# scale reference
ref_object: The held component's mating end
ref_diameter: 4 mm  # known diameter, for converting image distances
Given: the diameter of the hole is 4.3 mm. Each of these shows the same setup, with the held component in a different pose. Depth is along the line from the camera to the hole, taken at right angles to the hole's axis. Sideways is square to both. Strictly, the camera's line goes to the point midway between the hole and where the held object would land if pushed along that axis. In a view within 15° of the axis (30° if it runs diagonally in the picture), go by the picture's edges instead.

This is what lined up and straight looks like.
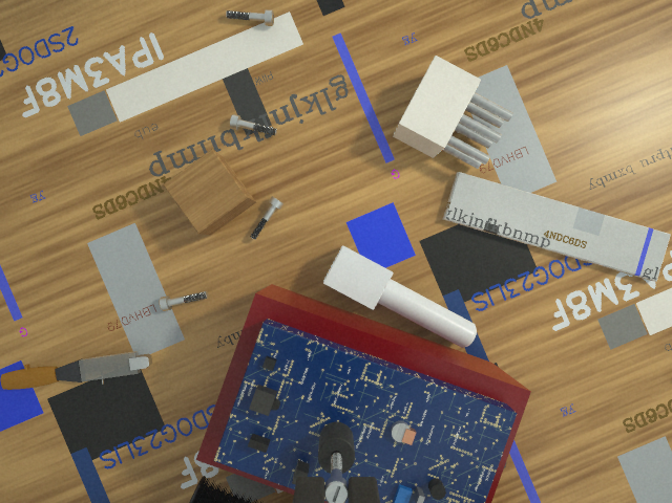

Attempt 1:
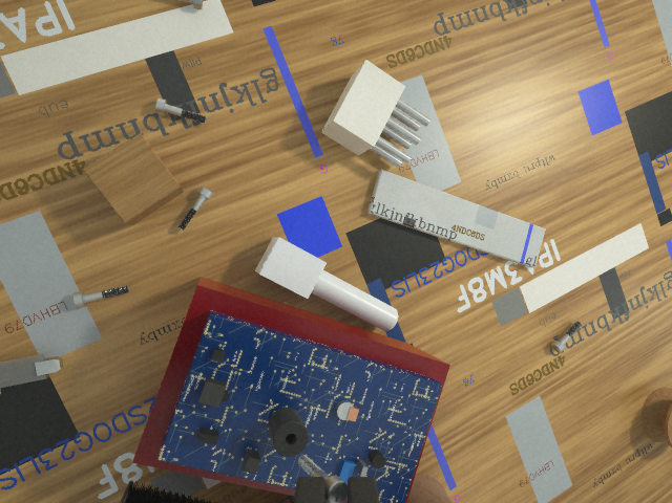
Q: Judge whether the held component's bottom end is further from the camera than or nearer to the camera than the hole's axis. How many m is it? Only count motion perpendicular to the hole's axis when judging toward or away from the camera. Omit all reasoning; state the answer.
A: Further, 0.0036 m
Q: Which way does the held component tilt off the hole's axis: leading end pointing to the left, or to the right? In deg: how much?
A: Left, 15 degrees
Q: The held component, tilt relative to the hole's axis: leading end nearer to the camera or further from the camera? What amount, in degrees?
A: Nearer, 7 degrees
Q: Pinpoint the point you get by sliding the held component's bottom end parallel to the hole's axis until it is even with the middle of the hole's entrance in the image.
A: (296, 446)

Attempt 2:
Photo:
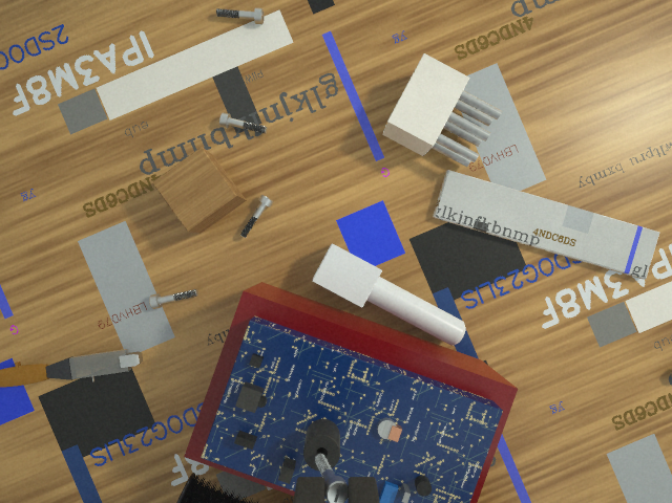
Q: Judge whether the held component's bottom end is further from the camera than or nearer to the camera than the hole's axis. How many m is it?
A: Further, 0.0010 m
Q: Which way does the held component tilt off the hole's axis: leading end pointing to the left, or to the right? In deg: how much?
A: Left, 15 degrees
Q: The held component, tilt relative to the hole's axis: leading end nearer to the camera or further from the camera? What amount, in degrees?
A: Further, 1 degree
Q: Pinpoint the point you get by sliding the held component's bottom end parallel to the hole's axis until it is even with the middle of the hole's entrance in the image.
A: (320, 455)

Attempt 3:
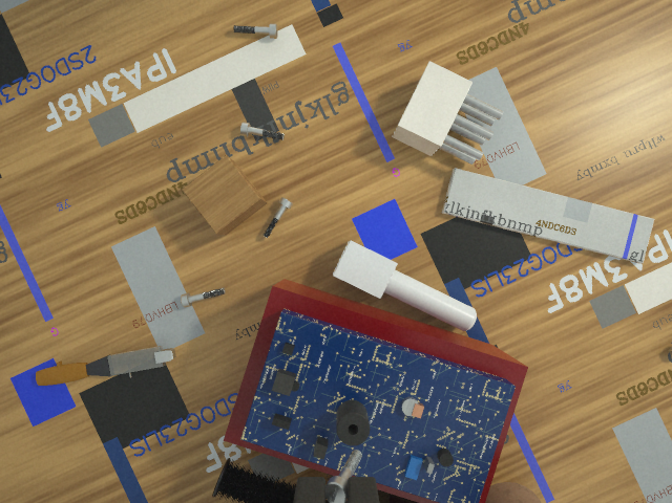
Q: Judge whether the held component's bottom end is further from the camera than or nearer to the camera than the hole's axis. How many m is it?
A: Further, 0.0013 m
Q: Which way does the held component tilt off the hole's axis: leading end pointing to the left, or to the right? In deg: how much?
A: Right, 19 degrees
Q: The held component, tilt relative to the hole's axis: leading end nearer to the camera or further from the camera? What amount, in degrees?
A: Nearer, 3 degrees
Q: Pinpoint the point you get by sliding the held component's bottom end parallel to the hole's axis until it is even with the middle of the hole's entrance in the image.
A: (354, 432)

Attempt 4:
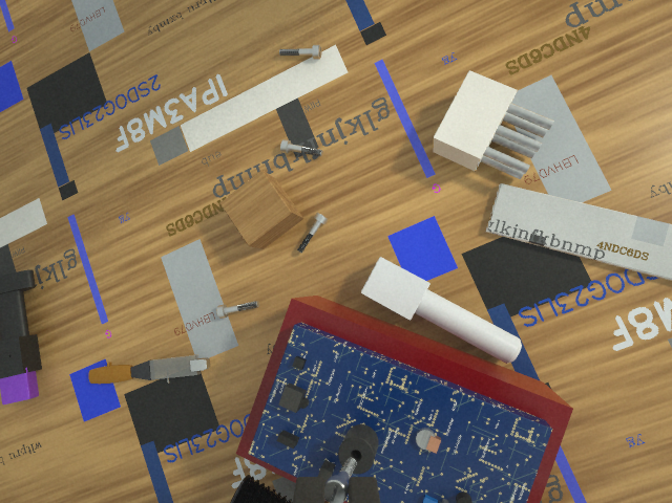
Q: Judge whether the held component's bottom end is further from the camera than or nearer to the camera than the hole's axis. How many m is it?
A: Further, 0.0010 m
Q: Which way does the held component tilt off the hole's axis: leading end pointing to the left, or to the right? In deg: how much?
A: Right, 3 degrees
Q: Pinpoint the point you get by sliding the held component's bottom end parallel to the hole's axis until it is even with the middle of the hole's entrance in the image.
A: (353, 457)

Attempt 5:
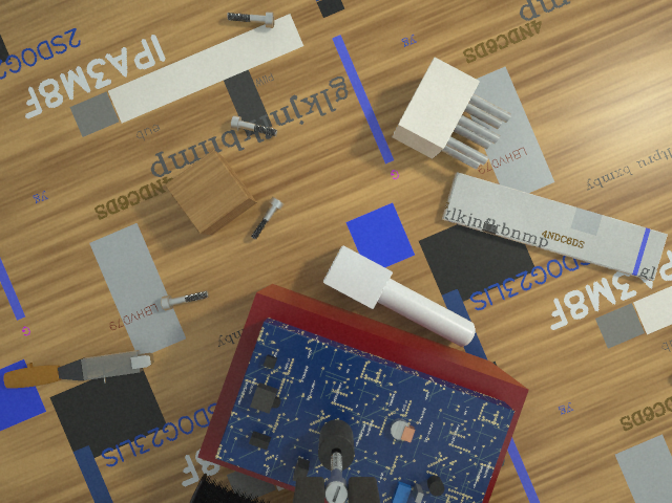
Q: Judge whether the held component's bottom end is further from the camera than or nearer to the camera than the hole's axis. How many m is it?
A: Further, 0.0001 m
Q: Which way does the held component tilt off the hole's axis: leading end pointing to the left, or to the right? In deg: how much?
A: 0 degrees
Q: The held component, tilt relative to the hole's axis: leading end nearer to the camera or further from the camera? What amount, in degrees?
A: 0 degrees
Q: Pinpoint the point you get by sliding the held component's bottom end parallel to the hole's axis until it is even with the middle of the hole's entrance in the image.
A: (336, 453)

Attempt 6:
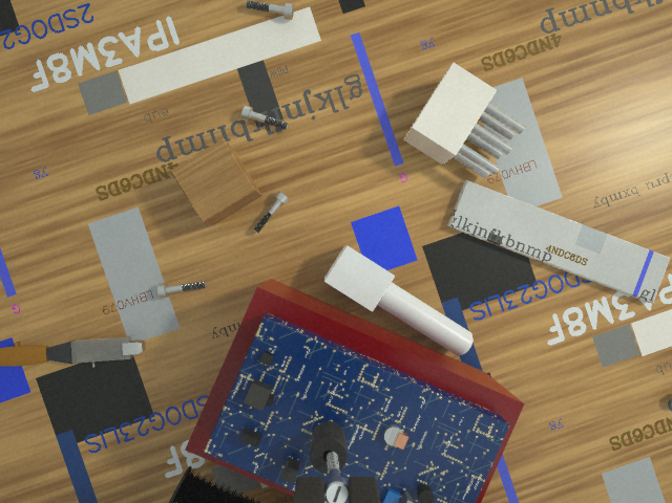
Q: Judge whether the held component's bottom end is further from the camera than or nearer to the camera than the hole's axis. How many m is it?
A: Further, 0.0001 m
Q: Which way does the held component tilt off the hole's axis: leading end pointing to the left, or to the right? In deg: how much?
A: Left, 3 degrees
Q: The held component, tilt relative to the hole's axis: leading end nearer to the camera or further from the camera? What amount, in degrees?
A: Nearer, 1 degree
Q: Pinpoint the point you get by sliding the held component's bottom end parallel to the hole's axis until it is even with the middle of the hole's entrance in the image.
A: (331, 456)
